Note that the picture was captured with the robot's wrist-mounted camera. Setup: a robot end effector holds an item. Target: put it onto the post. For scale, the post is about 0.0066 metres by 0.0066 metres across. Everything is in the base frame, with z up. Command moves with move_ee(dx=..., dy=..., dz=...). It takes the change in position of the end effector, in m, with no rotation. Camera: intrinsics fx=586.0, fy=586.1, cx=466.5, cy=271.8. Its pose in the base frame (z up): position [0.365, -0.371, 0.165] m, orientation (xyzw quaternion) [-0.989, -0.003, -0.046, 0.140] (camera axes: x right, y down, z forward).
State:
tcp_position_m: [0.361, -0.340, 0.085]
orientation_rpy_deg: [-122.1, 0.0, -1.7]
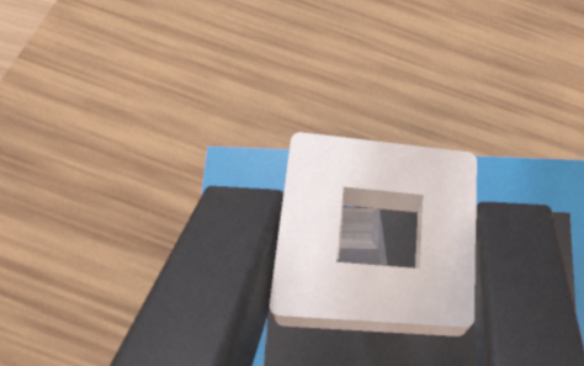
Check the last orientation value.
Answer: [-122.1, 0.0, -1.7]
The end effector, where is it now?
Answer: [0.361, -0.340, 0.085]
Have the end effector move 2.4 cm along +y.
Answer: move_ee(dx=0.000, dy=0.024, dz=0.000)
